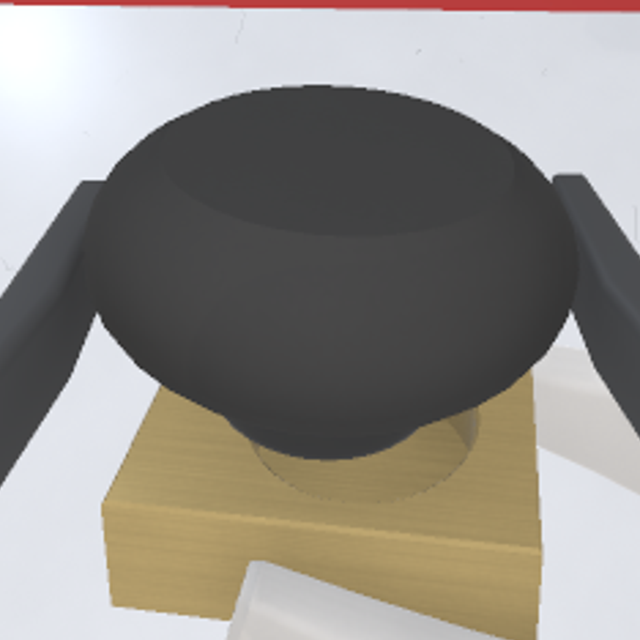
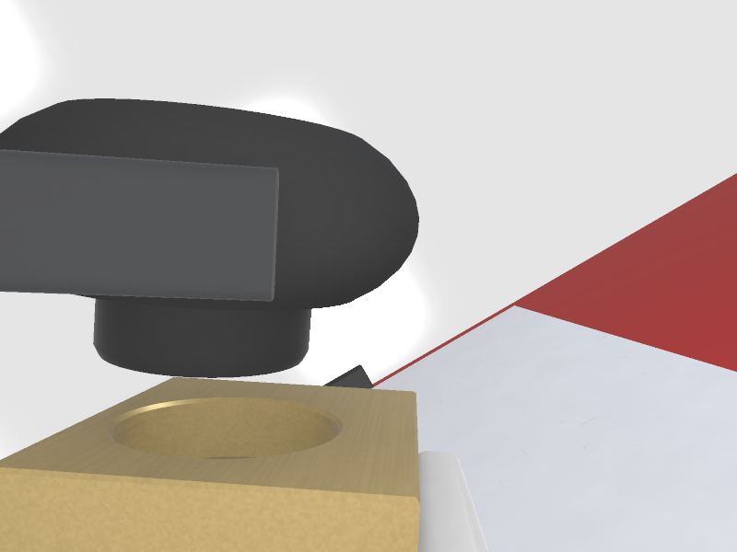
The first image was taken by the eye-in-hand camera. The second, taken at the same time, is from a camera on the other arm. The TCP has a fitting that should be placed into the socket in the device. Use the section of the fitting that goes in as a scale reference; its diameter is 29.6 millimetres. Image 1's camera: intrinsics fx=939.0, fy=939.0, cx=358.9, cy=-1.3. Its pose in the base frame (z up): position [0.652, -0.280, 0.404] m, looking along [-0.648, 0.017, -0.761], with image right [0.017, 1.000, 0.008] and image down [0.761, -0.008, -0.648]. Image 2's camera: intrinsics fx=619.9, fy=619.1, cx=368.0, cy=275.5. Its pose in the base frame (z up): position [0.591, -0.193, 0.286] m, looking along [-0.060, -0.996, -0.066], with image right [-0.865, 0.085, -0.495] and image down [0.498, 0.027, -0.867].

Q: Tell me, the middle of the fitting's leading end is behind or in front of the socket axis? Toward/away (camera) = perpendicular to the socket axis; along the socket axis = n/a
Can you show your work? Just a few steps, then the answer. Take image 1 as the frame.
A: Image 1: leading end at (324, 378), socket at (362, 409)
Image 2: leading end at (204, 352), socket at (229, 422)
Let g be the gap along the axis, d the offset away from image 1's camera, and s the offset to the right in image 1
s ≈ -4.9 mm
In image 1 it looks 3.6 mm out along the axis: 0.76 g + 0.65 d + 0.02 s = 3.6
In image 2 it looks -3.9 mm across the axis (right is positive): 0.99 d - 0.12 s = -3.9
Solving: g = 8.7 mm, d = -4.5 mm
Answer: in front
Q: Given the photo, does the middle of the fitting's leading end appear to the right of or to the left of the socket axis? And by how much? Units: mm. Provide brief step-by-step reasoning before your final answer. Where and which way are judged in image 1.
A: Leading end at (324, 378), socket at (362, 409)
Gap along the axis ≈ 8.8 mm
Pushed straight in, it lands at (325, 435)
Its miss has a component of 37.7 px to the left
Scale that way ≈ 7.63 px/mm
Offset = 37.7 / 7.63 = 4.9 mm
Answer: 4.9 mm left
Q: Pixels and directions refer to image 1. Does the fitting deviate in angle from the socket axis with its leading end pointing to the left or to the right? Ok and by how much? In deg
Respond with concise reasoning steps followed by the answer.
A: Leading end at (324, 378)
30 mm back along its center line: (337, 159)
If it were straight, that would be at (320, 163)
The difference has a component of 16.6 px to the right
At about 8.54 px/mm, that's 16.6 / 8.54 = 1.9 mm
Its rear end leans asin(1.9 / 30) = 4° that way, so its leading end points to the left
Answer: 4° left
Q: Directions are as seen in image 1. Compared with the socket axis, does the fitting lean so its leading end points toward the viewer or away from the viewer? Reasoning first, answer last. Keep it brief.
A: If it were straight, the fitting would be seen about 51° from end-on
It's seen about 53° from end-on
Its rear end leans 53 - 51 = 2° away from the viewer, so its leading end points toward the viewer
Answer: toward
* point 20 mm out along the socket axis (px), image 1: (362, 279)
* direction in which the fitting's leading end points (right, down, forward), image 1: [-0.06, 0.96, 0.26]
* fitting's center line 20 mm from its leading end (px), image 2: (213, 213)
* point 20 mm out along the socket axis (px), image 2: (235, 276)
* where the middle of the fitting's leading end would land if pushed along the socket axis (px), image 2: (202, 412)
